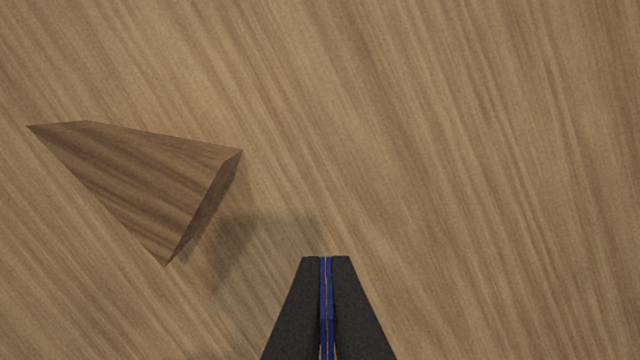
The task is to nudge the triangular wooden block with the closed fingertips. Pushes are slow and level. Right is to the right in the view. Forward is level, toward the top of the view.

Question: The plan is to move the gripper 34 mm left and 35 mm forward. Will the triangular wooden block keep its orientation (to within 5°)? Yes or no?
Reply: No
